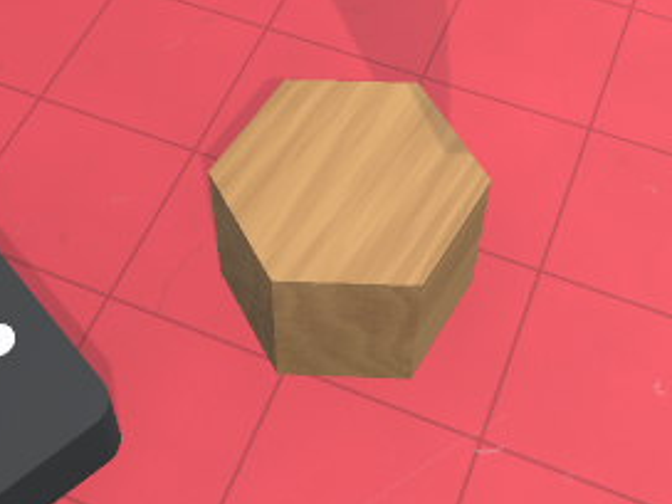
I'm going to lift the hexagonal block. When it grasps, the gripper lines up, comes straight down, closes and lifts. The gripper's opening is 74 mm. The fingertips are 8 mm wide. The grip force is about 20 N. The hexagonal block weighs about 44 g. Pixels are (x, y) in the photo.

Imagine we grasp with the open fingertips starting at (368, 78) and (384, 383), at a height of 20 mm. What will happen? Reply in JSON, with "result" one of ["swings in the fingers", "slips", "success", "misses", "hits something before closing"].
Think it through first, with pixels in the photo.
Way in: clear.
The fingers overlap it by 18 mm from their tips.
Width at the pads: 47 mm
Once gripped, the pads press on it head-on.
Weight: about 44 g
Center of mass: (347, 228), 6 mm horizontally from the middle of where it's gripped
The pads can hold that.
Answer: {"result": "success"}
